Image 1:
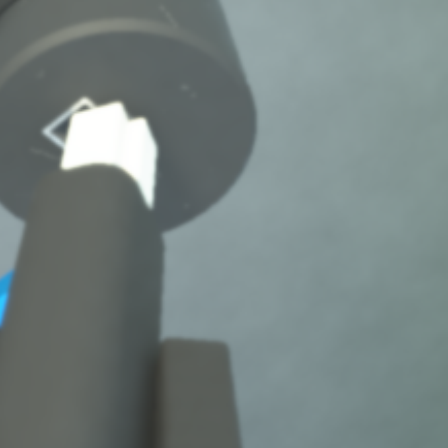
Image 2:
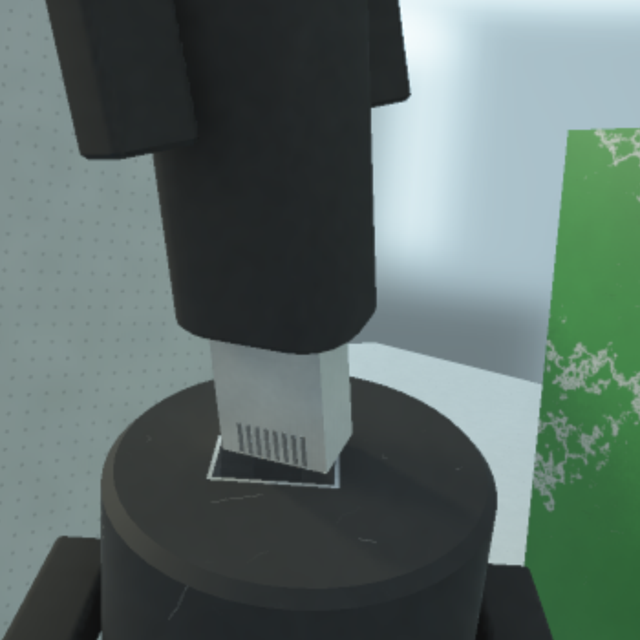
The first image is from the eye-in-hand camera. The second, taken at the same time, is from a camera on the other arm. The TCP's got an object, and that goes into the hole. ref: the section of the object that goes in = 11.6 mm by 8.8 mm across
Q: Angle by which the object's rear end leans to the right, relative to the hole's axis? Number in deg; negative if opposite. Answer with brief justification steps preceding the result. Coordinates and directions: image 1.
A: Tip at [111, 141]
30 mm back along its center line: [85, 319]
If it were straight, that would be at [130, 325]
The difference has a component of 44.0 px to the left
At about 9.43 px/mm, that's 44.0 / 9.43 = 4.7 mm
Its rear end leans asin(4.7 / 30) = 9° that way, so its tip points to the right
=> -9
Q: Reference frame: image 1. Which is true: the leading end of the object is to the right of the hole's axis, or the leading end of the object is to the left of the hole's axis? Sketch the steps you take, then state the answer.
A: Tip at [111, 141], hole at [96, 140]
Gap along the axis ≈ 1.0 mm
Pushed straight in, it lands at [111, 137]
Its miss has a component of 15.4 px to the right
Scale that way ≈ 7.26 px/mm
Offset = 15.4 / 7.26 = 2.1 mm
=> Right
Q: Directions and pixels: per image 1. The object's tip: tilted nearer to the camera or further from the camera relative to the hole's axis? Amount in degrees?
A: Further, 2°
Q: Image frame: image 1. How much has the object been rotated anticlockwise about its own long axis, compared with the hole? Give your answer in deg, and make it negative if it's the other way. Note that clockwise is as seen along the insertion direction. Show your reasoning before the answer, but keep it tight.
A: Across its tip, its midline runs from [81, 148] to [142, 134]
Matched to the hole, that would run from [88, 157] to [135, 125]
So it's rolled about 22° clockwise
=> -22
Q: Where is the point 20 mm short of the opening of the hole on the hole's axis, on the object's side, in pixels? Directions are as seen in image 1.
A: [104, 251]
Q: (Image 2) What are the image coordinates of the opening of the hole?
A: [276, 461]
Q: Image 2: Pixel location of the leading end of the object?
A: [288, 443]
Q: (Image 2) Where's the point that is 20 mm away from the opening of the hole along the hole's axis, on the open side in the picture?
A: [289, 275]
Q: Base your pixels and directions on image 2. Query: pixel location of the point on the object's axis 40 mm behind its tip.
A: [254, 49]
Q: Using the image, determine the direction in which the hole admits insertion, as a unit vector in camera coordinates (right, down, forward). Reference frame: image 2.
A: [-0.09, 0.95, 0.28]
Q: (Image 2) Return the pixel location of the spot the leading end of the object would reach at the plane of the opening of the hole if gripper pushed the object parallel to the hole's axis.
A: [287, 451]
